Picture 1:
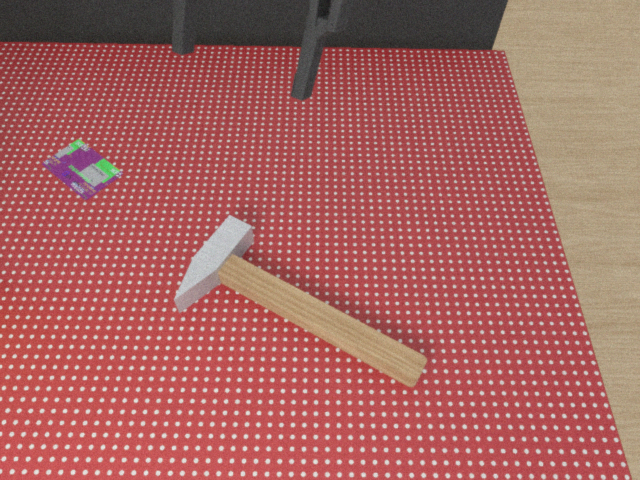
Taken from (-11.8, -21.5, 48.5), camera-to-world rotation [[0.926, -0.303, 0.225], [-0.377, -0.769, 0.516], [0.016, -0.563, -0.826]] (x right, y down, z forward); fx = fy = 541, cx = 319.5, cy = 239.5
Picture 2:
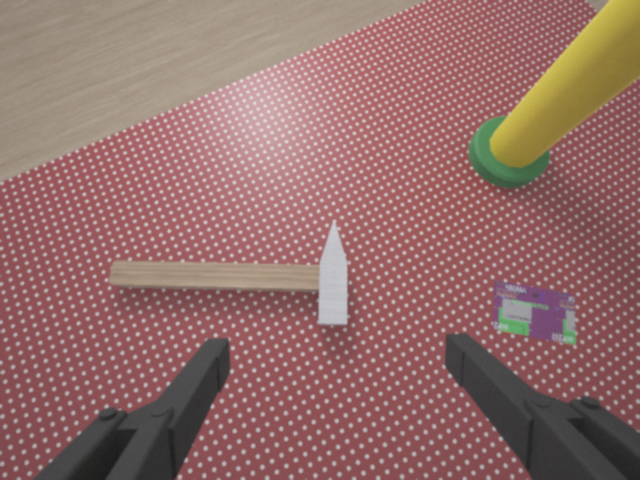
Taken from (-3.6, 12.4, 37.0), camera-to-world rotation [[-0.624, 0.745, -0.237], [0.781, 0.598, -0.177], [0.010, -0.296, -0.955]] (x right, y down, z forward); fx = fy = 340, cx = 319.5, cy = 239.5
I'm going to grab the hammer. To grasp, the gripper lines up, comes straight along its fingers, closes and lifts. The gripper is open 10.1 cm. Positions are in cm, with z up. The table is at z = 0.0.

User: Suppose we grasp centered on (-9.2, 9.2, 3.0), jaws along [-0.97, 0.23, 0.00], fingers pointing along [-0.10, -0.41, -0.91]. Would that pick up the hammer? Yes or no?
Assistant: No
